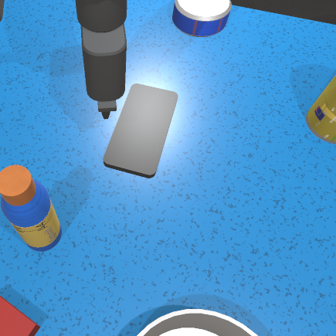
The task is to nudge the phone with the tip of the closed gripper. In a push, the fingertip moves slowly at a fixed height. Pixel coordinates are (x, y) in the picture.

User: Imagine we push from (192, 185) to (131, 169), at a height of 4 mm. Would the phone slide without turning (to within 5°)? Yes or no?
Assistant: No
